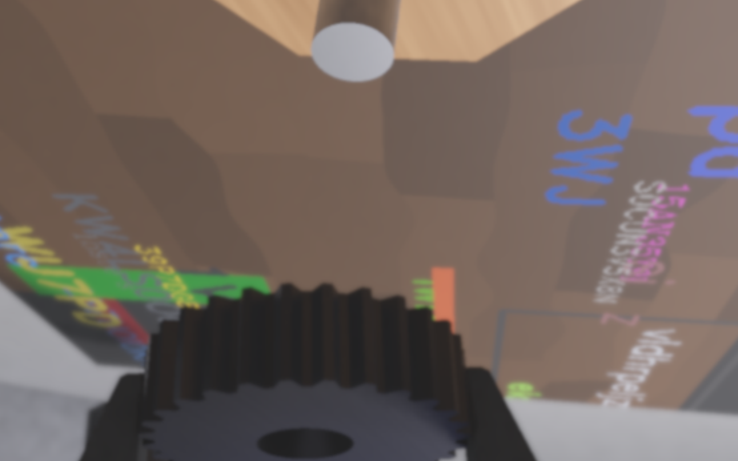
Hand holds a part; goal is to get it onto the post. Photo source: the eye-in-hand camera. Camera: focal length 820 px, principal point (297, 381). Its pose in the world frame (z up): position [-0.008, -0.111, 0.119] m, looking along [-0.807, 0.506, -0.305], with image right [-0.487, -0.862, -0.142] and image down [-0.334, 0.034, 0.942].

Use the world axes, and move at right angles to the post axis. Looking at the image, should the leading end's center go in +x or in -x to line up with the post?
+x
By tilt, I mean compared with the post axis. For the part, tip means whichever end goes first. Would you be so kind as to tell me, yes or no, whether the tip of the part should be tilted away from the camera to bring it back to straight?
No
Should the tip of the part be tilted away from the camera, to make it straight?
No
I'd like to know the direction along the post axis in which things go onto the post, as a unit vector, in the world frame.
[0.00, 0.00, -1.00]
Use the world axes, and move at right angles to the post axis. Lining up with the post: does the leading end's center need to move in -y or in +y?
-y
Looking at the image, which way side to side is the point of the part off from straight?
Left
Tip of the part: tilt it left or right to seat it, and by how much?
Right by 8°
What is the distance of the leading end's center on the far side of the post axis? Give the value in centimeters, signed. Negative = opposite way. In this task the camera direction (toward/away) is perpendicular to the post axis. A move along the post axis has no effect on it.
+0.37
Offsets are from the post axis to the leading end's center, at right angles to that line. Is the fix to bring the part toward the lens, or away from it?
Toward the lens, 3.7 mm.
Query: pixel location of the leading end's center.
(304, 361)
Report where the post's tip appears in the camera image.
(352, 53)
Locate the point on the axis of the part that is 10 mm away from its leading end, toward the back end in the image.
(305, 434)
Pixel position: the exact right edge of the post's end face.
(393, 59)
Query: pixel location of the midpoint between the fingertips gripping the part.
(304, 375)
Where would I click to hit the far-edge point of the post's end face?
(348, 80)
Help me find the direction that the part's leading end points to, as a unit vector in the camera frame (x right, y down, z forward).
[0.00, -0.92, 0.39]
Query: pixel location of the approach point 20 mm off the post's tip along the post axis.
(334, 175)
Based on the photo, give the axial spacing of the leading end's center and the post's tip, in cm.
4.53 cm
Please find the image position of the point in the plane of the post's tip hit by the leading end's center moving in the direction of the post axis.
(347, 70)
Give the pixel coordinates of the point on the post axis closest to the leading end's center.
(308, 351)
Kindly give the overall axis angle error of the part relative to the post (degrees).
10°
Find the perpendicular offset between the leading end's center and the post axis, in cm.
0.38 cm
